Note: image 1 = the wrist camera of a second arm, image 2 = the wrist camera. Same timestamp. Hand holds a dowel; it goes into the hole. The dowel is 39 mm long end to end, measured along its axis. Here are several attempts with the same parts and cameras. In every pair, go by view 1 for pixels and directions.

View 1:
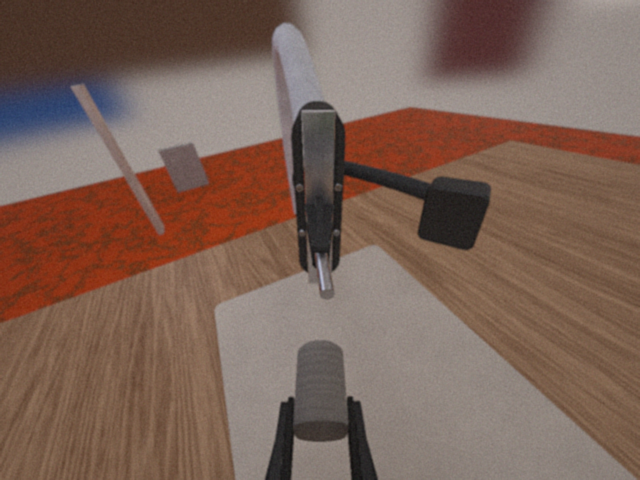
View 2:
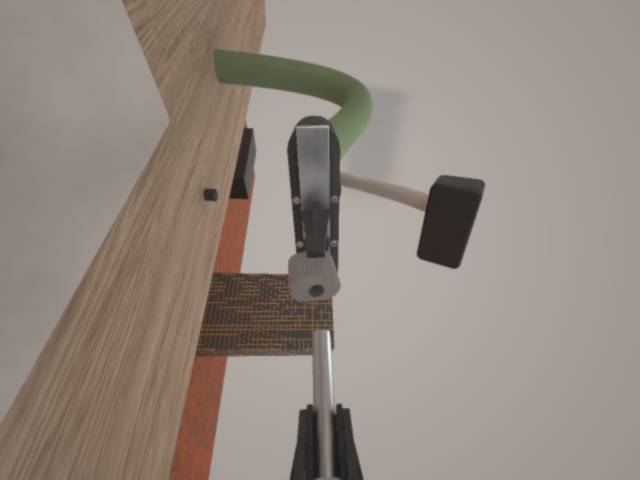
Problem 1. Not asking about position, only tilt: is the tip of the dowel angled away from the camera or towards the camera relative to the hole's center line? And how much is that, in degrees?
Towards, 7 deg
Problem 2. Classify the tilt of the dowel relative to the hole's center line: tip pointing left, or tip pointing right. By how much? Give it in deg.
Right, 5 deg
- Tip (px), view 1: (327, 294)
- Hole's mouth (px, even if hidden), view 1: (320, 354)
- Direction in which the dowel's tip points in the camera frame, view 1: [0.09, 0.56, -0.82]
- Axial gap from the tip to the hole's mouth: 26.4 mm

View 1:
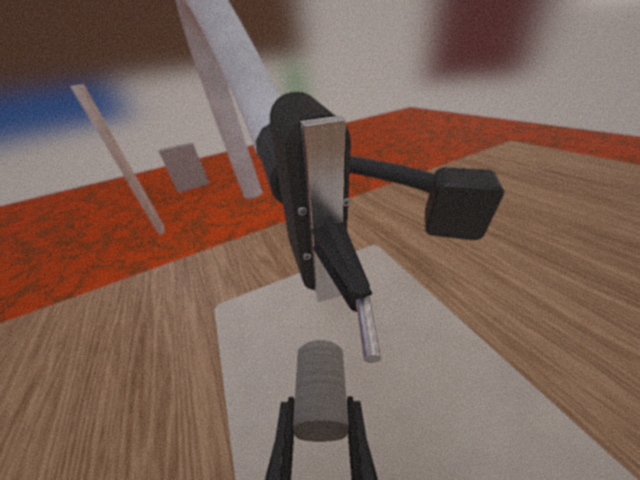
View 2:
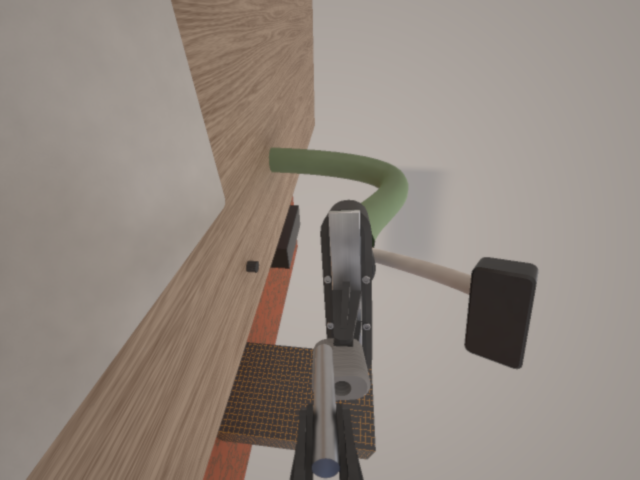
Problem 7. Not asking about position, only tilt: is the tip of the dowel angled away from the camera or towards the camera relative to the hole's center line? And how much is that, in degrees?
0 deg
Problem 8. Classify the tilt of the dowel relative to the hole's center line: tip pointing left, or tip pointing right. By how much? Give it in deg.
0 deg
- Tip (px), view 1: (372, 359)
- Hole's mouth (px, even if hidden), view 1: (320, 354)
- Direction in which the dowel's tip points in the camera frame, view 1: [0.01, 0.66, -0.75]
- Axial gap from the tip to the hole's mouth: 1.0 mm

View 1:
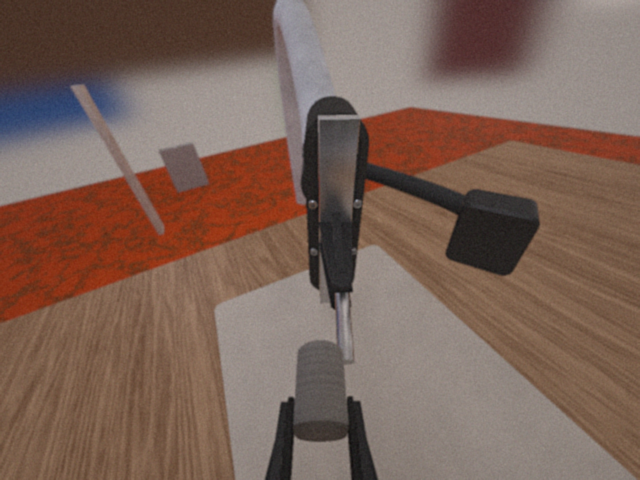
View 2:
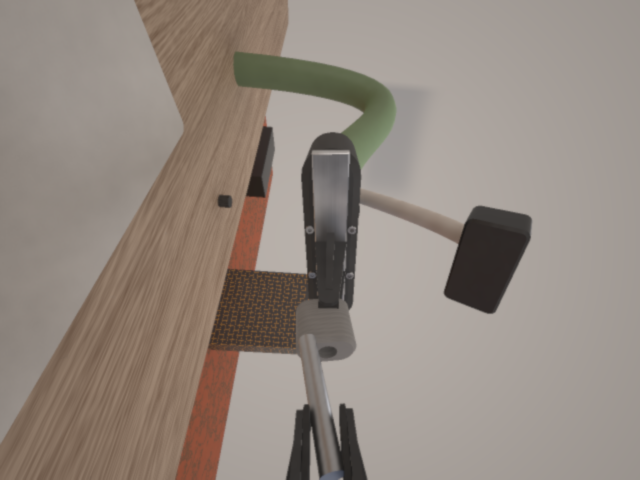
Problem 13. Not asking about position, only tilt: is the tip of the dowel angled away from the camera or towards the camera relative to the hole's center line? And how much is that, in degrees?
Away, 7 deg
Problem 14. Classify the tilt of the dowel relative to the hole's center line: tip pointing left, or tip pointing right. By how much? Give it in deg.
Left, 1 deg
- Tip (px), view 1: (345, 362)
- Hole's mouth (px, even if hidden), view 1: (320, 354)
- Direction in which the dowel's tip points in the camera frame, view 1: [-0.01, 0.75, -0.66]
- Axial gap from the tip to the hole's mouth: 0.5 mm

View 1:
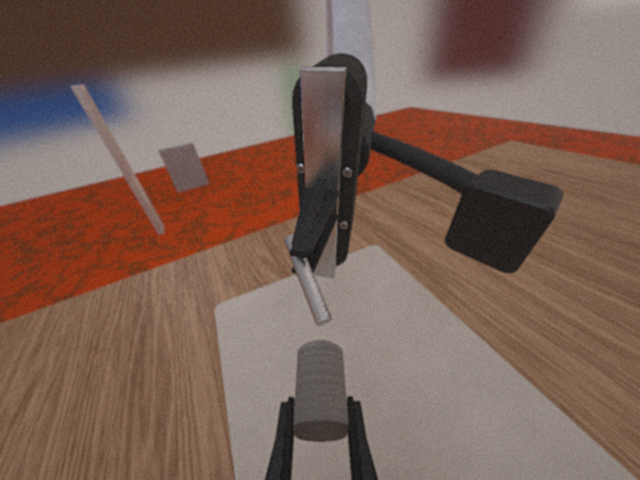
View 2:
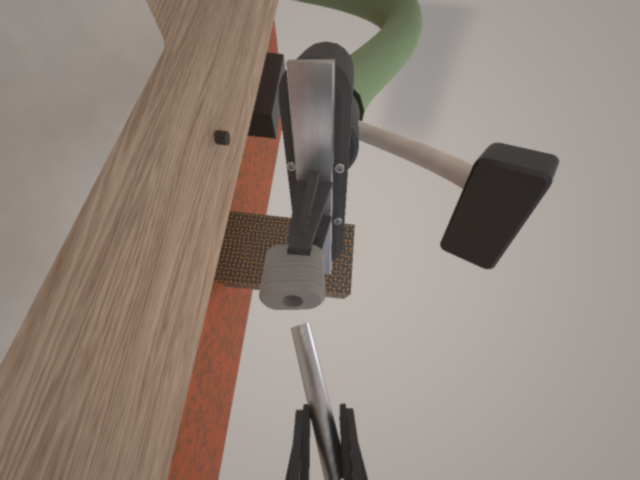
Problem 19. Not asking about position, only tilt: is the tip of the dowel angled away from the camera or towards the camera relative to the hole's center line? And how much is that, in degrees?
Away, 16 deg
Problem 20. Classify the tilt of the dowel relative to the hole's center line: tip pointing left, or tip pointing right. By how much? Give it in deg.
Right, 21 deg
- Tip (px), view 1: (324, 322)
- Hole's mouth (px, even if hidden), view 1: (320, 354)
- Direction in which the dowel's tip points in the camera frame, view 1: [0.37, 0.78, -0.51]
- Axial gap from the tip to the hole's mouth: 10.4 mm
